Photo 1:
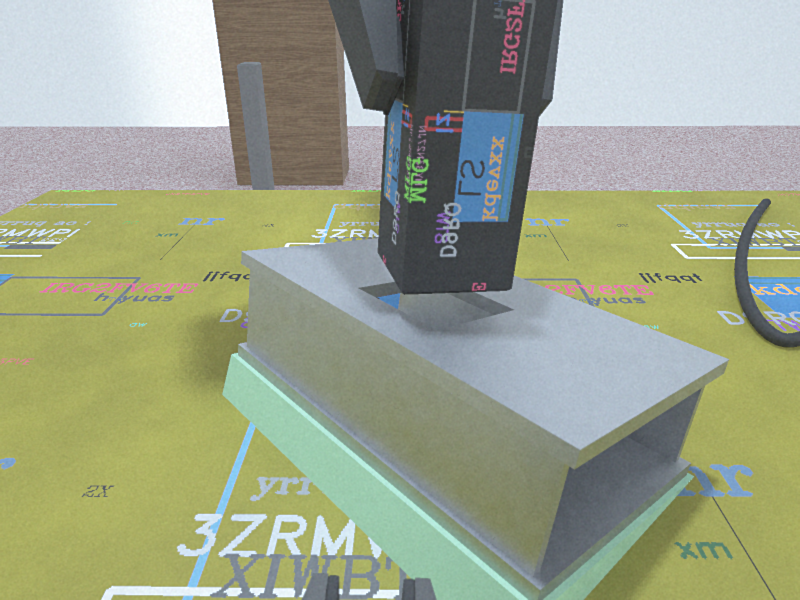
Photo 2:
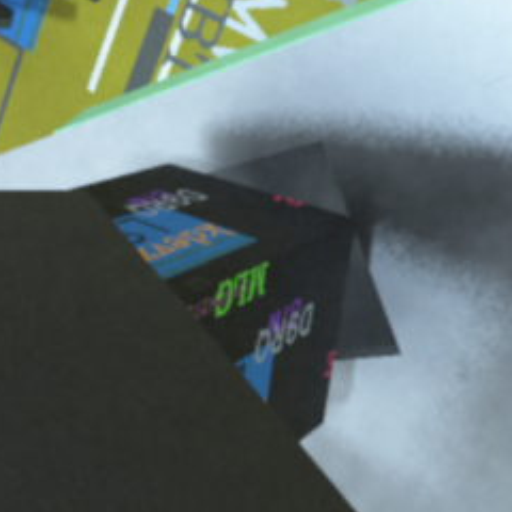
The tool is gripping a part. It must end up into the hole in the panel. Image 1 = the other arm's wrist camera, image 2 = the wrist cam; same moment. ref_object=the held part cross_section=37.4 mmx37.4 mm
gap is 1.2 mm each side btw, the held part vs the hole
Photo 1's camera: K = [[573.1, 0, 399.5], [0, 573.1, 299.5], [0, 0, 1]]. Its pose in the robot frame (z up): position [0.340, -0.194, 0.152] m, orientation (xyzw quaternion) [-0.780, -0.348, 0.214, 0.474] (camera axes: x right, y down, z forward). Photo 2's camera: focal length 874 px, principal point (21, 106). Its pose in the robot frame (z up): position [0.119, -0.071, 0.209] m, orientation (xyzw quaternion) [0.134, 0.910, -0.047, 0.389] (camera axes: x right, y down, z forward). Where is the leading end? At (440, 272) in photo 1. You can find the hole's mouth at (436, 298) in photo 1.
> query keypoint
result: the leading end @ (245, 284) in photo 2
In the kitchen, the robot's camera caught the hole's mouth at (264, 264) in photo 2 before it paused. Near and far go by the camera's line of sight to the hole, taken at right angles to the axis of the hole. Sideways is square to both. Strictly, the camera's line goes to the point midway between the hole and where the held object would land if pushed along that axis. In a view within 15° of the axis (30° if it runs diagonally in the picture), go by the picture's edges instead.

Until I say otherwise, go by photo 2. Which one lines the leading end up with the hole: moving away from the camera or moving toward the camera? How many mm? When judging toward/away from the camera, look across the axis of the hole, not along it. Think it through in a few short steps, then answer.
Photo 2: leading end at (245, 284), hole at (264, 264)
Photo 1: leading end at (440, 272), hole at (436, 298)
Let g be the gap along the axis, d the offset away from photo 2's camera, and s the offset downward in photo 2
s ≈ 1.0 mm
In photo 2 it looks 4.9 mm out along the axis: 0.57 g + 0.82 d = 4.9
In photo 1 it looks 9.2 mm out along the axis: 0.94 g - 0.12 d + 0.31 s = 9.2
Solving: g = 9.4 mm, d = -0.5 mm
=> 0.5 mm away
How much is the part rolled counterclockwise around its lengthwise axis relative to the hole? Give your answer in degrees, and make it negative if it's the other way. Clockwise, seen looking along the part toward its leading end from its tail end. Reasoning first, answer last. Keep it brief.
Across its leading end, its midline runs from (233, 370) to (257, 193)
Matched to the hole, that would run from (275, 378) to (216, 192)
So it's rolled about 28° clockwise
=> -28
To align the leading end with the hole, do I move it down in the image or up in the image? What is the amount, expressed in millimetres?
1.0 mm up
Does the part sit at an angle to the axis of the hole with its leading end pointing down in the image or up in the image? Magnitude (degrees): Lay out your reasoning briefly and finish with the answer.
Leading end at (245, 284)
10 mm back along its center line: (216, 298)
If it were straight, that would be at (217, 303)
The difference has a component of 5.1 px up in the image
At about 5.95 px/mm, that's 5.1 / 5.95 = 0.9 mm
Its tail end leans asin(0.9 / 10) = 5° that way, so its leading end points down in the image
=> 5° down
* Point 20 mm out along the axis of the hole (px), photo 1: (445, 244)
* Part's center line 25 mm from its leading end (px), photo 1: (447, 203)
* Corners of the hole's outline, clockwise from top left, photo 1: (357, 287), (435, 274), (514, 309), (437, 330)
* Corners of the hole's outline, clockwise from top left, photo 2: (150, 188), (320, 140), (401, 354), (216, 371)
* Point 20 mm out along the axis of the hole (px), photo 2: (210, 300)
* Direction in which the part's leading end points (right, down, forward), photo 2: [0.70, -0.11, 0.70]
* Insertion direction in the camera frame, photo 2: [0.67, -0.19, 0.72]
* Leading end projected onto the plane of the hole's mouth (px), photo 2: (269, 267)
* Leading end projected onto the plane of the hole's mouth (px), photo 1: (436, 297)
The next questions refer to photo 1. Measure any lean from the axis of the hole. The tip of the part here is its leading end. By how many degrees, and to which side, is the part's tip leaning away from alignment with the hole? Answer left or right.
3 degrees, right
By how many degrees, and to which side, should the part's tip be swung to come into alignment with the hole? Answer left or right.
3 degrees, left
